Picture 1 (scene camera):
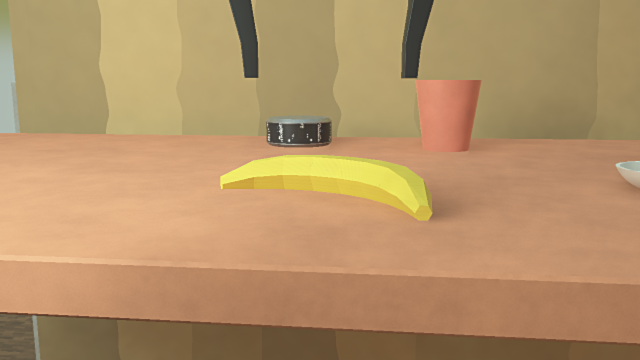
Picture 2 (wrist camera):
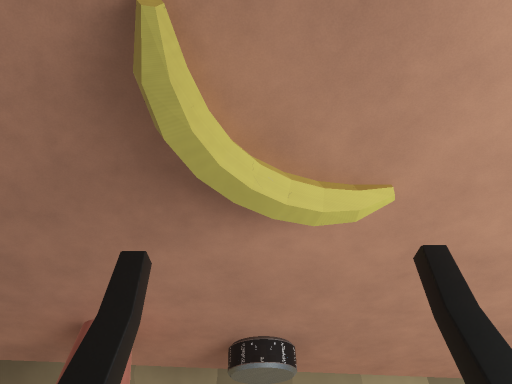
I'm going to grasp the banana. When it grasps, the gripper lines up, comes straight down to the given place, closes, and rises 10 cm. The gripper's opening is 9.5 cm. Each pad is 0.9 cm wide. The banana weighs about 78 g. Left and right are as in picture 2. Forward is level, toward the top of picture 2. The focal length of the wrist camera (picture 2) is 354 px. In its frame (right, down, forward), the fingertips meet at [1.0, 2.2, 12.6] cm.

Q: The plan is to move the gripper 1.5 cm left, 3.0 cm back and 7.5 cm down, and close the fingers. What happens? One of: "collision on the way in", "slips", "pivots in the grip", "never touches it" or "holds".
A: holds

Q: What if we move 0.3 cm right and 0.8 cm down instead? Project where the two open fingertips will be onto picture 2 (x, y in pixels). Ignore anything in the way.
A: [160, 238] and [417, 233]

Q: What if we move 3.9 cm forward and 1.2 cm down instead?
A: [126, 151] and [449, 146]

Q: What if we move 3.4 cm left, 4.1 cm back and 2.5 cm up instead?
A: [74, 368] and [314, 363]

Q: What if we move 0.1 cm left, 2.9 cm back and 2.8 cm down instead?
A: [172, 238] and [375, 234]
